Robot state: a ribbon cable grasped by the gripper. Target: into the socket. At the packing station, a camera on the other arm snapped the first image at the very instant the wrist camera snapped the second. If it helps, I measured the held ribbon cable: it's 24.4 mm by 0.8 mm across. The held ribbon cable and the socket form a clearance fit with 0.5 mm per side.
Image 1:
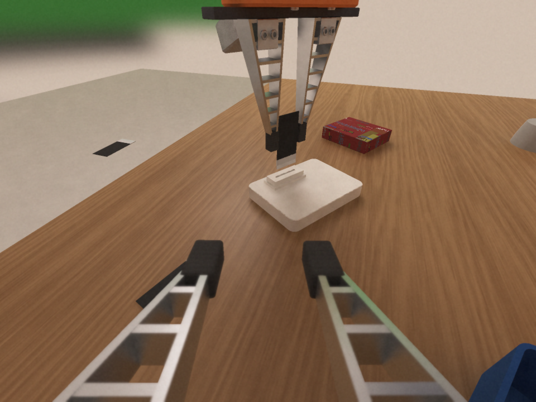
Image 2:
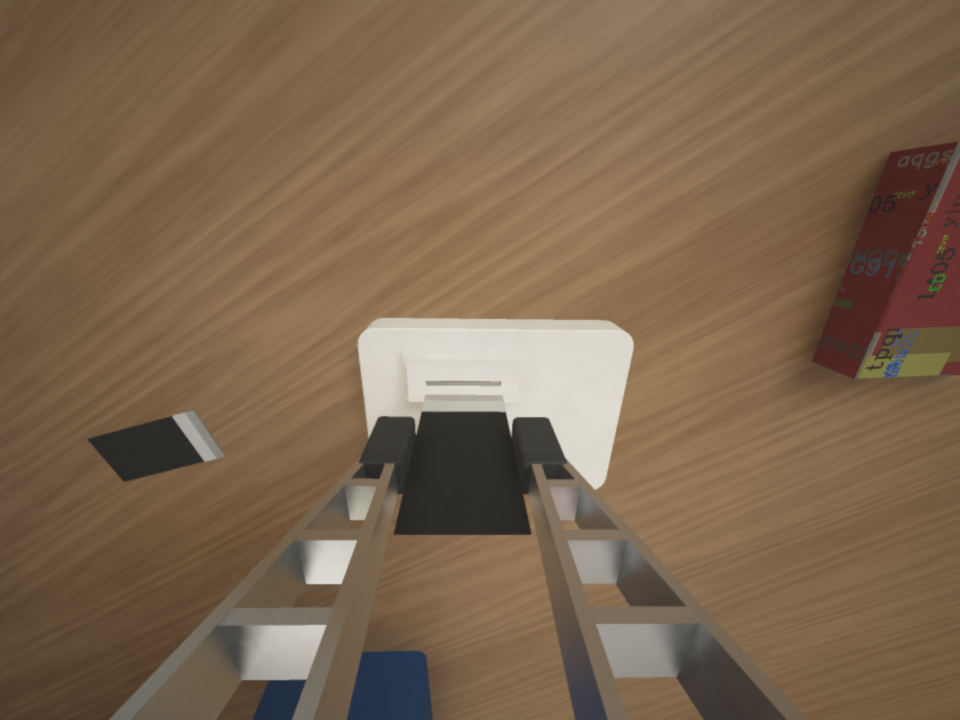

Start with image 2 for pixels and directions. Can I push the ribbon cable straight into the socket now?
Yes. It's lined up and straight, so slide it straight in.
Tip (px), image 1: [286, 165]
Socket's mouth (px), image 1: [285, 173]
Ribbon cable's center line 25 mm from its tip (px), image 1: [287, 142]
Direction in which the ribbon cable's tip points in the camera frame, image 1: [0.00, 0.80, 0.60]
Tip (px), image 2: [464, 395]
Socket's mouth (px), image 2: [463, 383]
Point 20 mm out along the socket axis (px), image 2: [463, 415]
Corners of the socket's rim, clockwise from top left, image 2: [425, 381], [501, 381], [500, 386], [425, 386]
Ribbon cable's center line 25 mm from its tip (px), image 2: [463, 443]
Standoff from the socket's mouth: 8.4 mm
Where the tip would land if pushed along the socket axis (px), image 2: [464, 384]
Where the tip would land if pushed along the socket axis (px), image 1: [285, 173]
